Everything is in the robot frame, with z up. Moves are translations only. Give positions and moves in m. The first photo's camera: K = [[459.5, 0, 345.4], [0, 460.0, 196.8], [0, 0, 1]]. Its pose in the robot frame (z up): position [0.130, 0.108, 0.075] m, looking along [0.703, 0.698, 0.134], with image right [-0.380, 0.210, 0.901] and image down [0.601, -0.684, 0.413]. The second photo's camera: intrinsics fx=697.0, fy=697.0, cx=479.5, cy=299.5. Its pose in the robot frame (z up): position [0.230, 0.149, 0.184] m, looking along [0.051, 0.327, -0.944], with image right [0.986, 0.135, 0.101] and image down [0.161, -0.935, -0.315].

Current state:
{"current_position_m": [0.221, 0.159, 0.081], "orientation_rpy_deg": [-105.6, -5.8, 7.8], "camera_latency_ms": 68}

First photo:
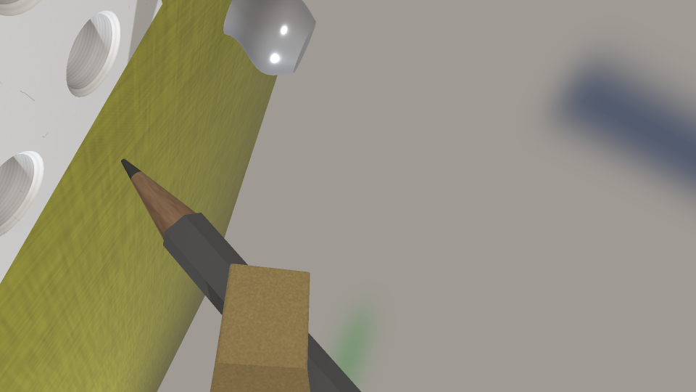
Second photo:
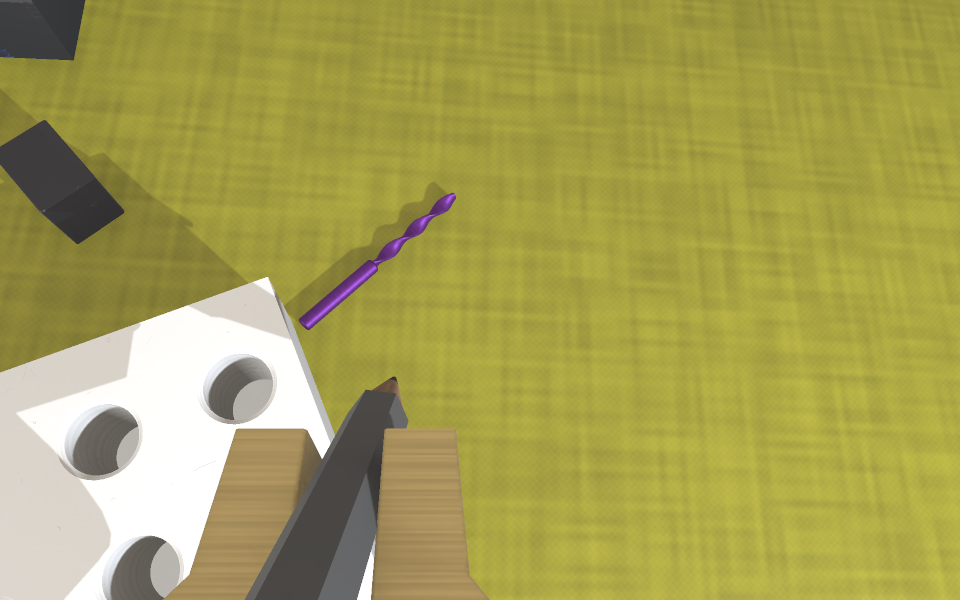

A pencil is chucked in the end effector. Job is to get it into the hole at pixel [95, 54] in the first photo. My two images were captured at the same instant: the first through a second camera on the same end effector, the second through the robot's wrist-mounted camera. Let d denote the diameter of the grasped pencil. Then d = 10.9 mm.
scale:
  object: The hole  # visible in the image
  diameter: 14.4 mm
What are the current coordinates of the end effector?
[0.221, 0.159, 0.081]

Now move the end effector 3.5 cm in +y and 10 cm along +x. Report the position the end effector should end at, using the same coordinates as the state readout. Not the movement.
[0.321, 0.194, 0.081]
